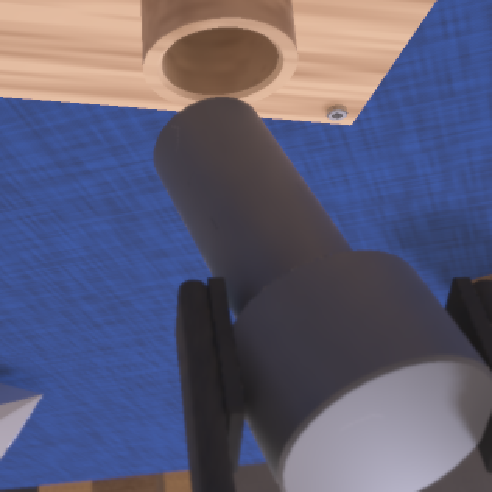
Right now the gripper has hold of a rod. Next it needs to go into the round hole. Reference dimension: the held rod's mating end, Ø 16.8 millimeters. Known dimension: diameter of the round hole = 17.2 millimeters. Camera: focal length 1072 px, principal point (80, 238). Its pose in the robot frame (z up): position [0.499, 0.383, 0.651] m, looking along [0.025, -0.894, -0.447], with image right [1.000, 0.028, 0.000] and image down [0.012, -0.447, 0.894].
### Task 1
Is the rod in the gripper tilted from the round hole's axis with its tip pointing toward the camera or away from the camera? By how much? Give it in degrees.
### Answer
Away, 20°

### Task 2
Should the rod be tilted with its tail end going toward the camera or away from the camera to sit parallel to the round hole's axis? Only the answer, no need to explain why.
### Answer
Away

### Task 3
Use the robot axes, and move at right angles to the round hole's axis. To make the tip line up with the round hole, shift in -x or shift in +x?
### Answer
+x

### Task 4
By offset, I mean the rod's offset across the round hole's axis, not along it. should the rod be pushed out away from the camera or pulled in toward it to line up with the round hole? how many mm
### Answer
pulled in toward the camera, 2.7 mm

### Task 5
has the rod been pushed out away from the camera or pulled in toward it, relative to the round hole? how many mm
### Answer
pushed out away from the camera, 2.7 mm

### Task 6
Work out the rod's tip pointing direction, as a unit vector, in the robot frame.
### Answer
[-0.26, -0.37, -0.89]

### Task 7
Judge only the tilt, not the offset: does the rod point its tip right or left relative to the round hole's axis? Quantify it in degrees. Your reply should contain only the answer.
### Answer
Left, 19°

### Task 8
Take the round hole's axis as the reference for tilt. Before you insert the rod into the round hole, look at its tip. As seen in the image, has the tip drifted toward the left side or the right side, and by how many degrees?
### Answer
The left side, 19 degrees

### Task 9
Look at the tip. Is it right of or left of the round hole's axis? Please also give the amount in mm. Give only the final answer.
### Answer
Left, 2.9 mm

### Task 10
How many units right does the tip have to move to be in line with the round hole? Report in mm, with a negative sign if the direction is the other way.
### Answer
2.9

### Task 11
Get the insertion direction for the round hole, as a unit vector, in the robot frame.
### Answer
[0.00, 0.00, -1.00]

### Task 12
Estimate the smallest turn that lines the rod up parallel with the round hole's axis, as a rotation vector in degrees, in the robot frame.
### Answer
[22, -15, 0]

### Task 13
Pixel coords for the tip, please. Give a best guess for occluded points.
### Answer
(204, 140)

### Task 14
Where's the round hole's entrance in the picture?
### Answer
(220, 66)

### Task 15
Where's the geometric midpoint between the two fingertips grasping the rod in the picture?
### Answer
(332, 307)

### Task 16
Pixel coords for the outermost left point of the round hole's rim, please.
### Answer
(162, 71)

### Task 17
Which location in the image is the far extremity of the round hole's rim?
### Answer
(221, 98)

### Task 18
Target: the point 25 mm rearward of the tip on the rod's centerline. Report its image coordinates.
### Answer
(272, 250)

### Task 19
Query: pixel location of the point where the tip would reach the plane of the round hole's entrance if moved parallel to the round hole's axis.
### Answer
(201, 78)

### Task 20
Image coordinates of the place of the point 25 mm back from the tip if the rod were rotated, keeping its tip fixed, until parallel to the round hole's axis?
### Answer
(214, 297)
